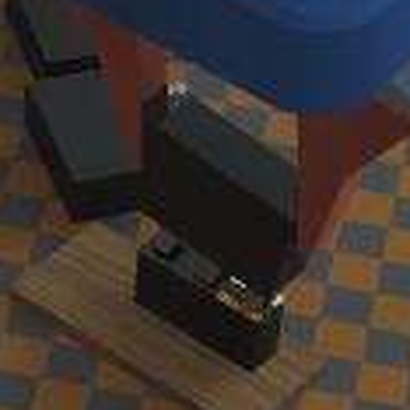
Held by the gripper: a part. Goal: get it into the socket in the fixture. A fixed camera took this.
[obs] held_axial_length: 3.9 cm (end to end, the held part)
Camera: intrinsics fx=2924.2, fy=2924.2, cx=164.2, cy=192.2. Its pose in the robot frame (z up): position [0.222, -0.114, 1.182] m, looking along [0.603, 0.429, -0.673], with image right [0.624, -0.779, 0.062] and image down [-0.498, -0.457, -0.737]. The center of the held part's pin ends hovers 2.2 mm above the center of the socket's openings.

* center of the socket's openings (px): x=210, y=273
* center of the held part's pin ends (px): x=208, y=275
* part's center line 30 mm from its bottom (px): x=234, y=185
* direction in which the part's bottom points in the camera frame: [-0.17, 0.66, 0.73]
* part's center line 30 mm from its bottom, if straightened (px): x=218, y=174
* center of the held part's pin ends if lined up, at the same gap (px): x=211, y=266
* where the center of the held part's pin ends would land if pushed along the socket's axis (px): x=207, y=282
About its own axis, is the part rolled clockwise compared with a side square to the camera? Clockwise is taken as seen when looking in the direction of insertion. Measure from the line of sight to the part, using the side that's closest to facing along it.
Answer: yes
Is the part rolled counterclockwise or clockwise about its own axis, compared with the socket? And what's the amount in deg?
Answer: counterclockwise, 1.5 deg
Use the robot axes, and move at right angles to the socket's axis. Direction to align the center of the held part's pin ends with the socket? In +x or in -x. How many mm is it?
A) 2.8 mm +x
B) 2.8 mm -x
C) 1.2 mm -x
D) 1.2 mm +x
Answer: A
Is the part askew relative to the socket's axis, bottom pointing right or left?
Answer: left
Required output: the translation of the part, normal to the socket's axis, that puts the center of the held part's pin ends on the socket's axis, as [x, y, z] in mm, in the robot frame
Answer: [2.8, 1.3, 0.0]
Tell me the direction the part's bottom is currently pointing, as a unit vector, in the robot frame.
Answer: [0.01, 0.15, -0.99]
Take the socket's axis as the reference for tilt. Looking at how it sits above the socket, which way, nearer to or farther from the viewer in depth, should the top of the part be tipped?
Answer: Away from the viewer
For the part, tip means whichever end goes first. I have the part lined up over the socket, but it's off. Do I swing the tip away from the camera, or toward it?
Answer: Toward the camera.
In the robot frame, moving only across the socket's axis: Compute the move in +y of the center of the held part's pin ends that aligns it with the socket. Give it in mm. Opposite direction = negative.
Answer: 1.3
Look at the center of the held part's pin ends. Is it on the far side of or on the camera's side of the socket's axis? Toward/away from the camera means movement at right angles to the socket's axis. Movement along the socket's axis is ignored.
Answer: camera's side
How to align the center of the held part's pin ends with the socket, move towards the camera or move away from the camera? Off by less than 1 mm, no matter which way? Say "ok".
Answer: away
